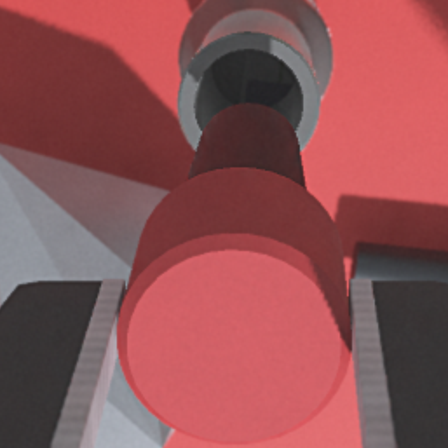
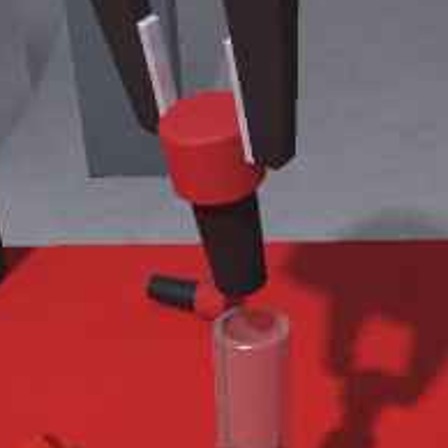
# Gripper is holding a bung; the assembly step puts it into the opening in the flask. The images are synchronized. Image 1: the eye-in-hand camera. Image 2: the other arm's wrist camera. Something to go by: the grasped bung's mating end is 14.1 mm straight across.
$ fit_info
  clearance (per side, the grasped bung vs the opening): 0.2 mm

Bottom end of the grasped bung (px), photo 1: [249, 150]
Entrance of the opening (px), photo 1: [248, 103]
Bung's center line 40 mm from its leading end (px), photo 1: [235, 333]
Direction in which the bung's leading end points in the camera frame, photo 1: [0.00, -0.23, 0.97]
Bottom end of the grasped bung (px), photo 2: [241, 280]
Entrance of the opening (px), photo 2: [251, 325]
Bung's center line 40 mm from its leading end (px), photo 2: [208, 123]
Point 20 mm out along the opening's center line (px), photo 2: [249, 251]
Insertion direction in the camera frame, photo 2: [0.03, 0.82, 0.58]
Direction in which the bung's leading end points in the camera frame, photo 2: [0.17, 0.71, 0.68]
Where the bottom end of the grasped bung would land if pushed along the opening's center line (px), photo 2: [243, 332]
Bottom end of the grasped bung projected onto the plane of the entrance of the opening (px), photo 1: [251, 130]
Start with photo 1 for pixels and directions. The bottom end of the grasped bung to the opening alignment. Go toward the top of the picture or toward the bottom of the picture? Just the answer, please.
Up
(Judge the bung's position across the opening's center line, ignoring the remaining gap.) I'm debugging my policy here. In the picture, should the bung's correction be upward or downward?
Upward
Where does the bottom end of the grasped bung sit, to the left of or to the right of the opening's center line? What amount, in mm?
Right, 0.4 mm
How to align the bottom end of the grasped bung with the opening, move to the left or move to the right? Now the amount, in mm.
Left, 0.4 mm
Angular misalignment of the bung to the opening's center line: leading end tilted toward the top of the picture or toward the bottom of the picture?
Up
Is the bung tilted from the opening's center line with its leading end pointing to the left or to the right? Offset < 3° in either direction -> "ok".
ok
